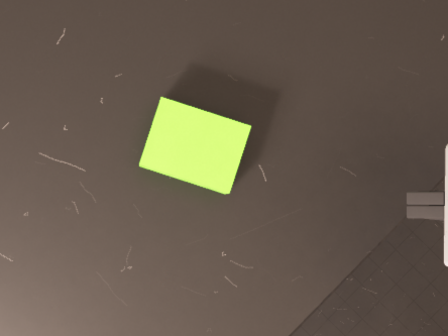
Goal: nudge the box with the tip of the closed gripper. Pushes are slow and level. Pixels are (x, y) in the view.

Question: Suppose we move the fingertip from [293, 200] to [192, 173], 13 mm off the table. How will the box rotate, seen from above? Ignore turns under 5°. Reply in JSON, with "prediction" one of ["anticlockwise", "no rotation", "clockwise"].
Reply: {"prediction": "clockwise"}

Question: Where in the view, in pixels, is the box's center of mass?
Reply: [193, 146]

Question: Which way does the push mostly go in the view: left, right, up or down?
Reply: left
